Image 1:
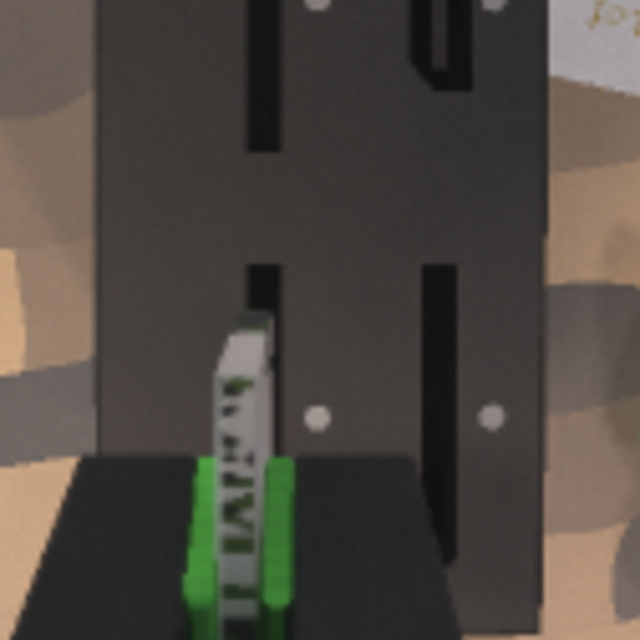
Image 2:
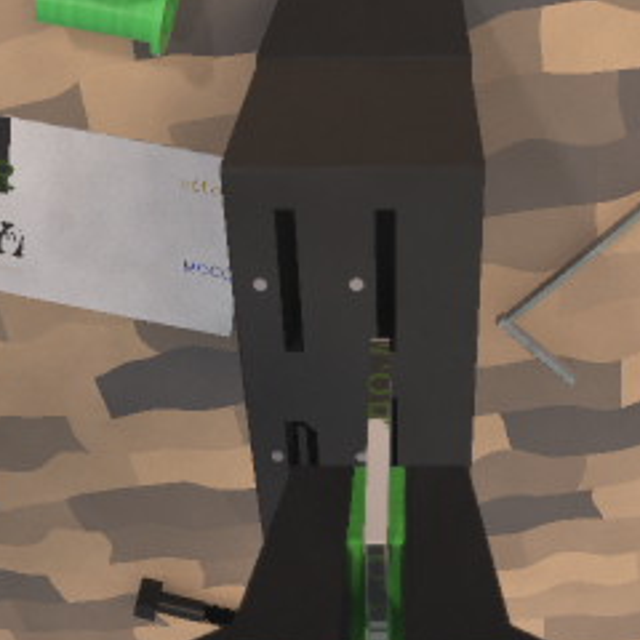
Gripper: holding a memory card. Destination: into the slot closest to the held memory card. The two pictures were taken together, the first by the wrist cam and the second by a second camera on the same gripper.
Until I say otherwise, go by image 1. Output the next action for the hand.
It's lined up and straight, so guide it straight in.
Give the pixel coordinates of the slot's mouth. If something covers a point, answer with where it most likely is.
(264, 417)
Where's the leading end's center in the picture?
(256, 488)
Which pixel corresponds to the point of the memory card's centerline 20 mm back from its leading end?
(246, 556)
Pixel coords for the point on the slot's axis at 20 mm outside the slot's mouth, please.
(259, 460)
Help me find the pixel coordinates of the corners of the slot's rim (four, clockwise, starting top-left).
(246, 264), (282, 264), (283, 565), (247, 565)
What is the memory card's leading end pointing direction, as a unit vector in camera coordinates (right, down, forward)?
[0.01, -0.01, 1.00]
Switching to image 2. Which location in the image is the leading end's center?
(381, 417)
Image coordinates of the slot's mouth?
(385, 283)
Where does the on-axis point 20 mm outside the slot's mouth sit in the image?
(383, 366)
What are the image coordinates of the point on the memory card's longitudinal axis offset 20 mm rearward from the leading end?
(379, 537)
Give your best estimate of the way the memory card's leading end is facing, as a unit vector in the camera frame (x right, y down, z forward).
[-0.01, -0.55, 0.84]
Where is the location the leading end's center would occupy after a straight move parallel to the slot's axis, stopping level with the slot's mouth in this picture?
(386, 283)
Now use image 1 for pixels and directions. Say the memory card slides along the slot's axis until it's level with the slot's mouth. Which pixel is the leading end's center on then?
(264, 418)
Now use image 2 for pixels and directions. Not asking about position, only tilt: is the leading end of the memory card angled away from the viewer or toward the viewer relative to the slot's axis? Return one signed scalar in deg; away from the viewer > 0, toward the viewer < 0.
0.0
